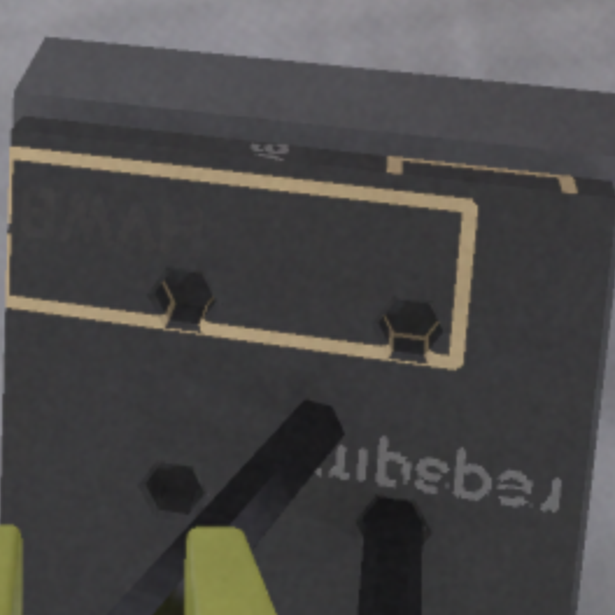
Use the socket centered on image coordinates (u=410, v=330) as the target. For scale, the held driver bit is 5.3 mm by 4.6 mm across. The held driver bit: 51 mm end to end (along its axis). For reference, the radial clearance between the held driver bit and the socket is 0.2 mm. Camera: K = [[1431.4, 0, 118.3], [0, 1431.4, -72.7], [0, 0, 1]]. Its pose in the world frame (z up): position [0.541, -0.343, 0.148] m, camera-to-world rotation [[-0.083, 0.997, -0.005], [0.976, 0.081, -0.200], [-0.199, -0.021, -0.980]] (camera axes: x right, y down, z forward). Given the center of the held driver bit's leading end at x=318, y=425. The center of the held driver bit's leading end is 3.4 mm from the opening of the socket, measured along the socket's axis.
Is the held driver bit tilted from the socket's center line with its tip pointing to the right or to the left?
right
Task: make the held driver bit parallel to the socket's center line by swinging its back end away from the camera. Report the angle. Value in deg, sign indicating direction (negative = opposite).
3
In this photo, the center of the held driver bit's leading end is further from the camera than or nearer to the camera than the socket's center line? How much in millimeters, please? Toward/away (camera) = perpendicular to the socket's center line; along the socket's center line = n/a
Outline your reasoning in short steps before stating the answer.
Tip at x=318, y=425, socket at x=410, y=330
Gap along the axis ≈ 3.4 mm
Pushed straight in, it lands at x=321, y=406
Its miss has a component of 89.0 px further from the camera
Scale that way ≈ 10.03 px/mm
Offset = 89.0 / 10.03 = 8.9 mm
Answer: 8.9 mm further
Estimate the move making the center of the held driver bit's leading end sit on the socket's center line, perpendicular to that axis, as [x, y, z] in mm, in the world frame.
[-8.6, 7.5, 1.8]
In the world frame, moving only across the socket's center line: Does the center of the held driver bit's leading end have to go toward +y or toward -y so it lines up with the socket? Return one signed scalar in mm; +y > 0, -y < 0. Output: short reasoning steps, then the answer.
Move to the right ≈ 7.4 mm, along [0.01, 1.00, 0.00]
Move further from the camera ≈ -8.9 mm, along [0.98, -0.01, -0.20]
y: 7.4 × 1.0 + -8.9 × -0.01 = 7.5 mm
Answer: 7.5
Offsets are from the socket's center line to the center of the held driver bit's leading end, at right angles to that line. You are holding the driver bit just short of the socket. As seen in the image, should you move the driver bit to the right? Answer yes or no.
Yes
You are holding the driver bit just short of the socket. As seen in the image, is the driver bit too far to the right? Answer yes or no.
No
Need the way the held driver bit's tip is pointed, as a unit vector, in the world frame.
[-0.15, 0.28, -0.95]
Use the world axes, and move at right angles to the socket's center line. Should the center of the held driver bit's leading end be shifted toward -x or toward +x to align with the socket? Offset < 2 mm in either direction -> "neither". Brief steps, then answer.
Move to the right ≈ 7.4 mm, along [0.01, 1.00, 0.00]
Move further from the camera ≈ -8.9 mm, along [0.98, -0.01, -0.20]
x: 7.4 × 0.01 + -8.9 × 0.98 = -8.6 mm
Answer: -x
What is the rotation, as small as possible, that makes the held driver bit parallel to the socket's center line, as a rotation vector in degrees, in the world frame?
[-16, 3, 3]
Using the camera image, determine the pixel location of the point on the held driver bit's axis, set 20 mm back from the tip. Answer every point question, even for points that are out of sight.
x=229, y=528
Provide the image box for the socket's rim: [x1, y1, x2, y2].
[379, 302, 441, 357]
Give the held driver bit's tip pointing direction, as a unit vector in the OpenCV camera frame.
[0.47, -0.10, 0.88]
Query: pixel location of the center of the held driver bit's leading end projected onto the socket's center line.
x=410, y=347
